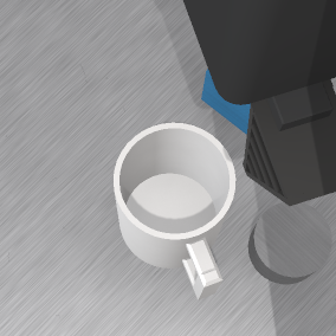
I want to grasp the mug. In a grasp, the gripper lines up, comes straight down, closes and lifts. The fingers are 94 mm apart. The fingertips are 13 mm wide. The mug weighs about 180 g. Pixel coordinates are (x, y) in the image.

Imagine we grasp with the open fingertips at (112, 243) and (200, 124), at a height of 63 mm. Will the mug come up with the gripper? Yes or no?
Yes
